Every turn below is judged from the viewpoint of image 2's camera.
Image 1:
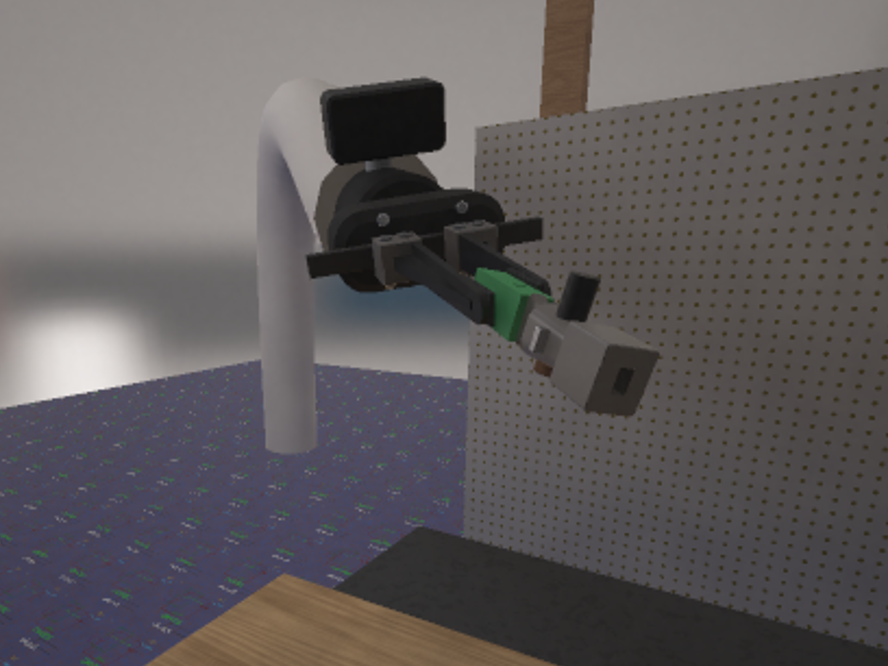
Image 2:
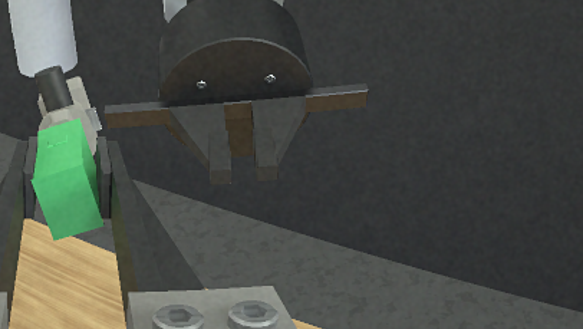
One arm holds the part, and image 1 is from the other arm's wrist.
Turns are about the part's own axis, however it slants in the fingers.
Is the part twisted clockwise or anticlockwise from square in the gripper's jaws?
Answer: Anticlockwise
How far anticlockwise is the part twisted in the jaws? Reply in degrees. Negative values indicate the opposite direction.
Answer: 18
